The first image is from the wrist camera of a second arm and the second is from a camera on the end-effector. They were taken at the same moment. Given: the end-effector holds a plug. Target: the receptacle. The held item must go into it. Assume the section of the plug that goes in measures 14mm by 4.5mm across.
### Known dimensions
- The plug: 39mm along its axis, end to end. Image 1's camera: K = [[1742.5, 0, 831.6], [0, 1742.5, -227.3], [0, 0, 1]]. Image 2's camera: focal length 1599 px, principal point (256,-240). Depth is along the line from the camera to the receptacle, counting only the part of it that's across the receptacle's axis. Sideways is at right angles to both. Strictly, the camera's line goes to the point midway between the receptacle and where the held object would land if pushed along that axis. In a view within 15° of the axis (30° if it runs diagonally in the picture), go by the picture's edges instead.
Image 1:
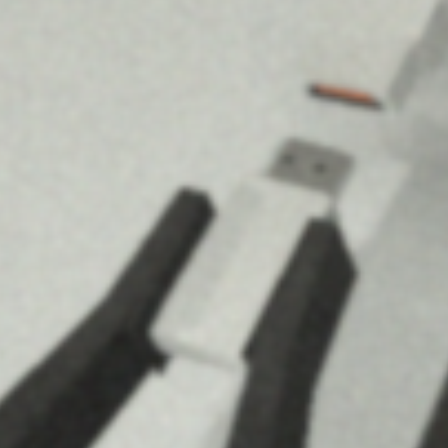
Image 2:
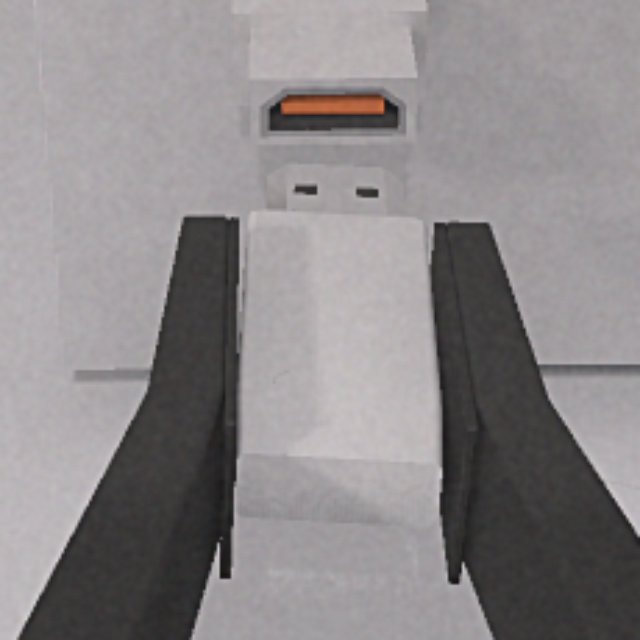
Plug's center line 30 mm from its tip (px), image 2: (336,408)
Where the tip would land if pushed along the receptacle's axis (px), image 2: (330,121)
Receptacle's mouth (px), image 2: (333,111)
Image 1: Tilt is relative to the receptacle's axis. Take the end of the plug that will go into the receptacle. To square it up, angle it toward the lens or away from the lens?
Away from the lens
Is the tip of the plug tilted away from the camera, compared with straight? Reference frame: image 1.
No
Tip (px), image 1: (318,149)
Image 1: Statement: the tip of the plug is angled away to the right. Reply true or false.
true
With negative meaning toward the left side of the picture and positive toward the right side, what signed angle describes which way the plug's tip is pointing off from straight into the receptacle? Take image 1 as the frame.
+2°
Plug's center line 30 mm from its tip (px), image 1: (230,306)
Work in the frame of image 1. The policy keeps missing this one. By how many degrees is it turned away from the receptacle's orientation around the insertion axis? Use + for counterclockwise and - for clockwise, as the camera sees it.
-3°
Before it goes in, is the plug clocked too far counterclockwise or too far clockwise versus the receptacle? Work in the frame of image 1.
clockwise
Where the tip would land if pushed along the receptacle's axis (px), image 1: (344,100)
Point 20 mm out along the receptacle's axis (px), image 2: (342,235)
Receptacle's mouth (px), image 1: (344,96)
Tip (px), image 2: (334,181)
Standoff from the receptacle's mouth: 0.0103 m
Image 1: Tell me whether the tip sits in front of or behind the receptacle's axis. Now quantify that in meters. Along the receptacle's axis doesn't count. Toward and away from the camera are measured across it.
Behind, 0.0012 m
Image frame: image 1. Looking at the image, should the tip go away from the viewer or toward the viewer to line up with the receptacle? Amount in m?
Toward, 0.0012 m
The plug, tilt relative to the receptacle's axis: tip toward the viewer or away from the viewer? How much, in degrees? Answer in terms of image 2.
Toward, 1°
